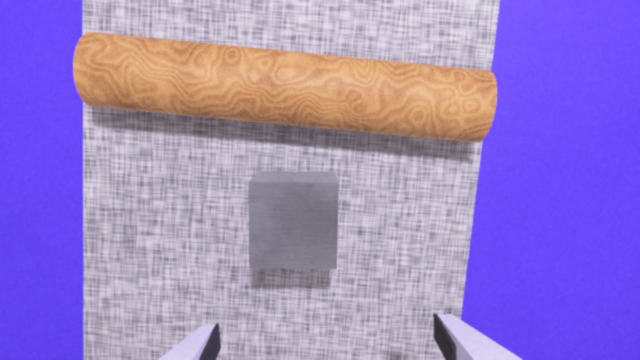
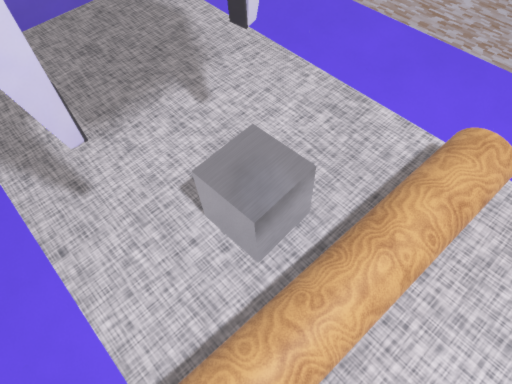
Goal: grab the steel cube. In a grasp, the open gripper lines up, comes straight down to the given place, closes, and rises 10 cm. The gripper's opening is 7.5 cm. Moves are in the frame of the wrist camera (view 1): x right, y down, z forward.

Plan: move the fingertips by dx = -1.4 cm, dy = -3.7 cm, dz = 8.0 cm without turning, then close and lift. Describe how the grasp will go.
It's held firmly, and lifts cleanly.

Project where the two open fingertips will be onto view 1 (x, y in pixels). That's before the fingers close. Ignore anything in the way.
[227, 213] and [367, 206]

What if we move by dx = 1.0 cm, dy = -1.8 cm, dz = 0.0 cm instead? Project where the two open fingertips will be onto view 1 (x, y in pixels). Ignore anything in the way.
[249, 283] and [462, 273]

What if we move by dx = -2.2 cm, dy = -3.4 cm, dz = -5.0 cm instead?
[77, 268] and [393, 253]
